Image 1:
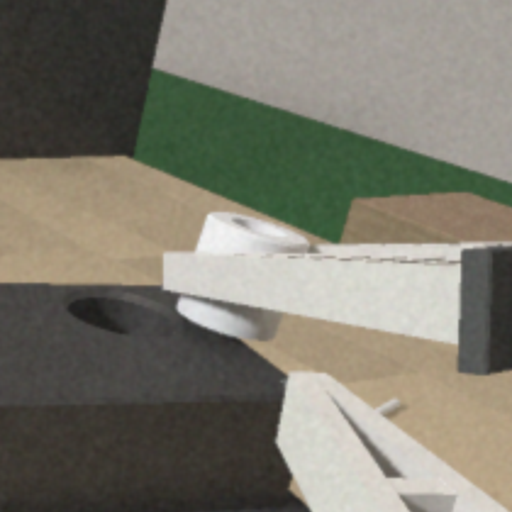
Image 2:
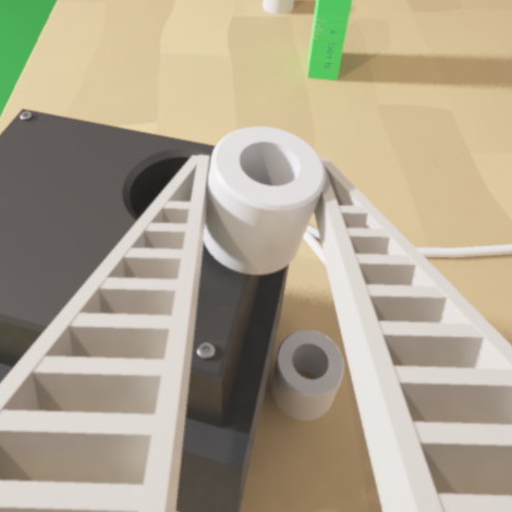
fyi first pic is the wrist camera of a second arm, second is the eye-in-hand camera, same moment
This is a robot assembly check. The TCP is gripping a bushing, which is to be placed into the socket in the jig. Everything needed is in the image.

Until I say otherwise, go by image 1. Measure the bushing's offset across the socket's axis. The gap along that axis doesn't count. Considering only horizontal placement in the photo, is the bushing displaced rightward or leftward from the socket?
It's displaced rightward.
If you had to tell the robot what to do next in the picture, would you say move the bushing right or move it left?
I'd say move it left.
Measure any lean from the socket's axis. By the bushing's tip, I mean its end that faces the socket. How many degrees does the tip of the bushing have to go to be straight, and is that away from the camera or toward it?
5°, away from the camera
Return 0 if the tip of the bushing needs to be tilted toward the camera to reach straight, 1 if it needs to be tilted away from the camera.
1
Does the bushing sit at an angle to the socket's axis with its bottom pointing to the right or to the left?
left
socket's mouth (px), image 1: (122, 311)
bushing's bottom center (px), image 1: (225, 320)
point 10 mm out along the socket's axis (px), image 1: (129, 280)
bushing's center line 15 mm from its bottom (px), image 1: (242, 272)
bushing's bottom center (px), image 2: (251, 230)
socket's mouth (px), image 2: (178, 187)
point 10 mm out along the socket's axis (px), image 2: (176, 166)
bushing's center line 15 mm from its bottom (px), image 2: (260, 197)
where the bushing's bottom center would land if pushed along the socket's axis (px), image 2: (251, 236)
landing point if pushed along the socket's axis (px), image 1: (223, 329)
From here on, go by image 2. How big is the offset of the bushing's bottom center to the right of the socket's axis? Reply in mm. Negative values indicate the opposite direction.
22.2
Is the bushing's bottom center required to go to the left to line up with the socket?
yes
